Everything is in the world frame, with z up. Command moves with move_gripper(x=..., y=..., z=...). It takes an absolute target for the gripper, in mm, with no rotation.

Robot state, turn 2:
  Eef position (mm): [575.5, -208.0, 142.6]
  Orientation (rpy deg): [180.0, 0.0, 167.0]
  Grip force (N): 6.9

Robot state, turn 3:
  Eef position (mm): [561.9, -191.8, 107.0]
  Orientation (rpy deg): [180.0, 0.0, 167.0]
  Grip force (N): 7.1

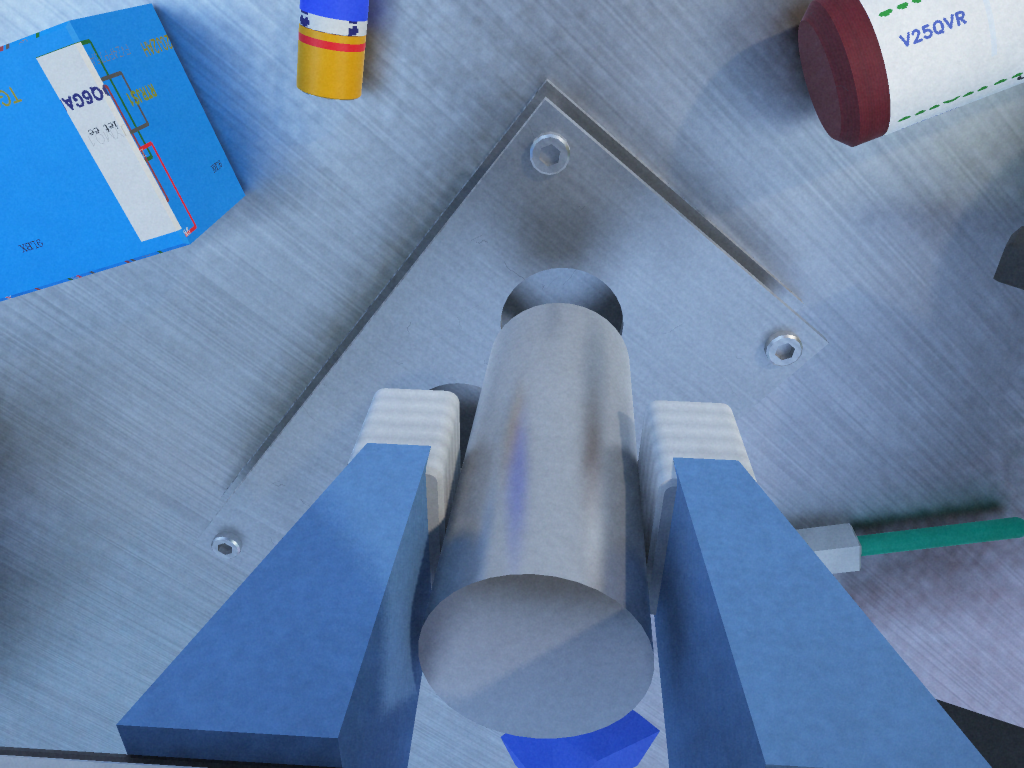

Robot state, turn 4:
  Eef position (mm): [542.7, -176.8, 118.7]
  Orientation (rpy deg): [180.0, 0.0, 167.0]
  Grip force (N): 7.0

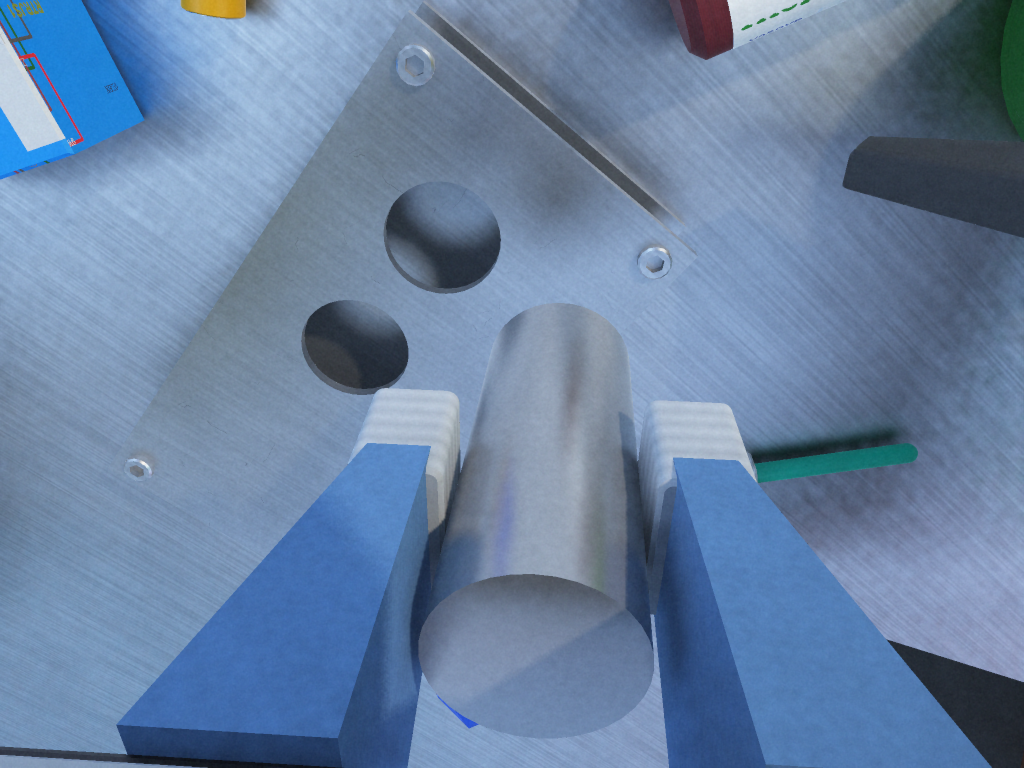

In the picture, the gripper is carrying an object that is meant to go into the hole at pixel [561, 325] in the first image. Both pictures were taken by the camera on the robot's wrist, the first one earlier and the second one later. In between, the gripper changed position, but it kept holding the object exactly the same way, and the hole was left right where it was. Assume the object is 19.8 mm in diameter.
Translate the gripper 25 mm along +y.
move_gripper(x=542.7, y=-151.8, z=118.7)
